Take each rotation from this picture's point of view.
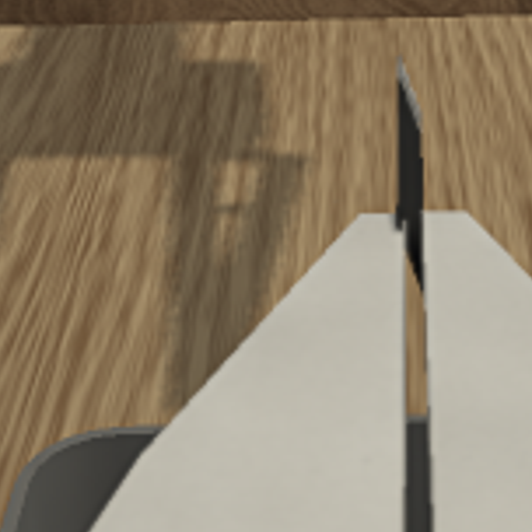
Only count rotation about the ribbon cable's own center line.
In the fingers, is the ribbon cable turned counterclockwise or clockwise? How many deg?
counterclockwise, 19 degrees
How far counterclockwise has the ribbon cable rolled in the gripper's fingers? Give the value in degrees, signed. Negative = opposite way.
19
